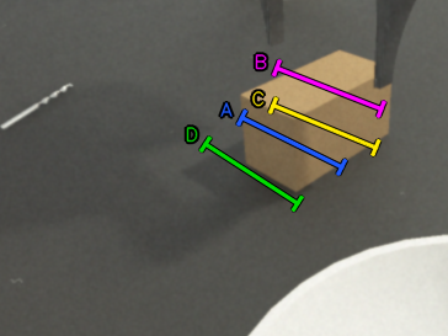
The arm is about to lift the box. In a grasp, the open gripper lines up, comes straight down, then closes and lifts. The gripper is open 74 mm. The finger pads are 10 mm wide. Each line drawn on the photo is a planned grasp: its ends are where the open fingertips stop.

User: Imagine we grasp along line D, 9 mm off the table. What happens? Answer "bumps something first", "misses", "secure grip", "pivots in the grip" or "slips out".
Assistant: misses
